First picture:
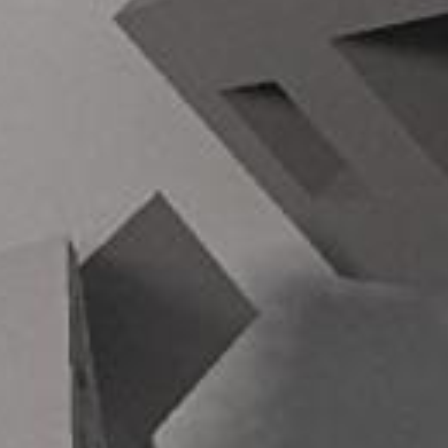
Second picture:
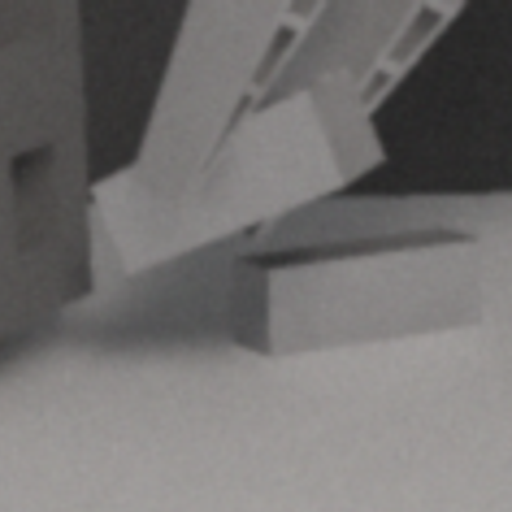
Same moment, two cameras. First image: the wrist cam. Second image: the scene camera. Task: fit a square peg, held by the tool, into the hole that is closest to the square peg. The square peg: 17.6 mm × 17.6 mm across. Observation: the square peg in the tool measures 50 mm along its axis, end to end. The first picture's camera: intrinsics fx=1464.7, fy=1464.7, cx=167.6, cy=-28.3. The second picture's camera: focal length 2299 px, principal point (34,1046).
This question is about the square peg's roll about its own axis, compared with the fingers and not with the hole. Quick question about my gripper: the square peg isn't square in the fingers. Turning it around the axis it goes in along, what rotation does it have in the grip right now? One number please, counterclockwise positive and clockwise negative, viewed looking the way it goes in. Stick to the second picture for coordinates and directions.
28°
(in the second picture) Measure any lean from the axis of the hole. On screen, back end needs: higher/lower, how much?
Lower, 19°
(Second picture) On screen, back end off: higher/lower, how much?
Higher, 19°
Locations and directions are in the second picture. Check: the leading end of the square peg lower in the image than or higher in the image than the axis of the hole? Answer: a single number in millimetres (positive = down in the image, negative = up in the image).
3.3
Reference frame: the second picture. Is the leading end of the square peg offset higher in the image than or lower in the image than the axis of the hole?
Lower
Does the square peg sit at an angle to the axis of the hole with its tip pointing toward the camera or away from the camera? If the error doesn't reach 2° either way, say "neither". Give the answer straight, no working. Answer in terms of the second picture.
Away
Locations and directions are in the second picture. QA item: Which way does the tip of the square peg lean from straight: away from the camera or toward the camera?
The tip leans 10° away from the camera.
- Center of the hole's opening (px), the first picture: (295,144)
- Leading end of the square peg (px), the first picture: (169,273)
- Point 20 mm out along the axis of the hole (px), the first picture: (178,266)
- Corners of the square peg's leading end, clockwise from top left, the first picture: (86,235), (158,190), (260,313), (180,349)
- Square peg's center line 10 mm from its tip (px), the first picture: (116,328)
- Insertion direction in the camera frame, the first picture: [0.69, -0.65, 0.33]
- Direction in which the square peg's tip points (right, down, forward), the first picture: [0.59, -0.48, 0.65]
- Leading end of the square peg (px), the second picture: (131,218)
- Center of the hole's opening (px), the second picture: (35,198)
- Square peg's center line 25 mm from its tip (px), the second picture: (234,173)
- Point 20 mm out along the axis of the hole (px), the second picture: (126,200)
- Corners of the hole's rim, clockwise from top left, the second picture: (10,157), (53,142), (59,238), (16,256)
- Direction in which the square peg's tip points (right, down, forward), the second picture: [-0.75, 0.10, 0.65]
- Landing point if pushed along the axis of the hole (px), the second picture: (38,216)
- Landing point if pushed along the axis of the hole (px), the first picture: (288,149)
